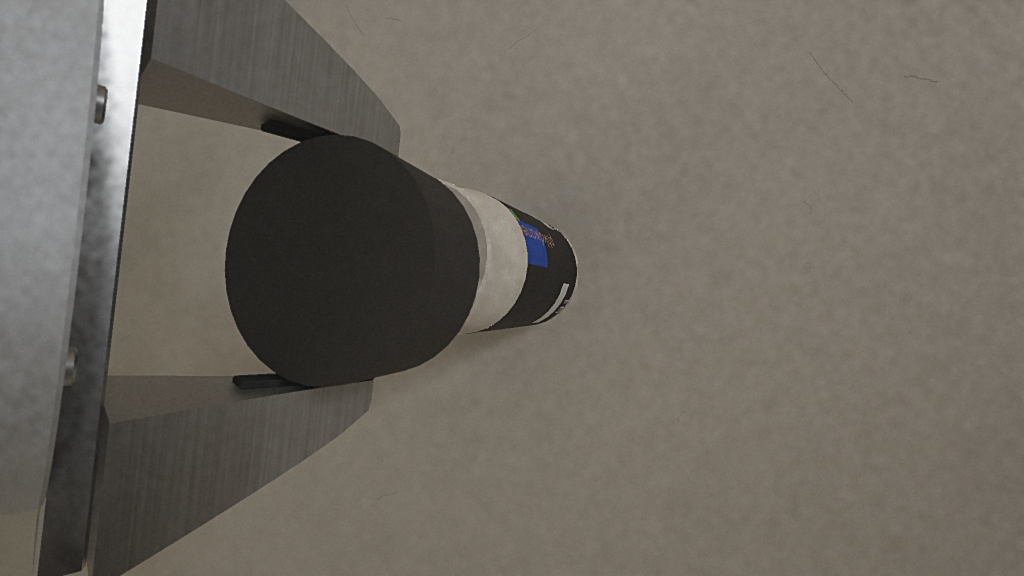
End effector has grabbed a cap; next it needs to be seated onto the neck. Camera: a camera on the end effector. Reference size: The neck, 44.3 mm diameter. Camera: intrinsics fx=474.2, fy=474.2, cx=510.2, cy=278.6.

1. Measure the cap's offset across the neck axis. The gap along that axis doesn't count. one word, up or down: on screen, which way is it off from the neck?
down

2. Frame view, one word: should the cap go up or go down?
up

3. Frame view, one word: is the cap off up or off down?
down

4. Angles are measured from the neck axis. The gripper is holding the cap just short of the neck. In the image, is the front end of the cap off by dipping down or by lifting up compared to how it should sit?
down

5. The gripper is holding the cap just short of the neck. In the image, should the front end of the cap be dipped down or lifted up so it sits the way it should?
up

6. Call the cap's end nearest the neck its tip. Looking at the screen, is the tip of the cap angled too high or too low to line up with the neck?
Too low

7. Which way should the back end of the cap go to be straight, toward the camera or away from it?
Away from the camera, by 4.2°.

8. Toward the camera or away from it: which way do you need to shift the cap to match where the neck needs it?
Away

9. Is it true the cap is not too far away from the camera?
Yes

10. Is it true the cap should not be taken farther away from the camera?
No
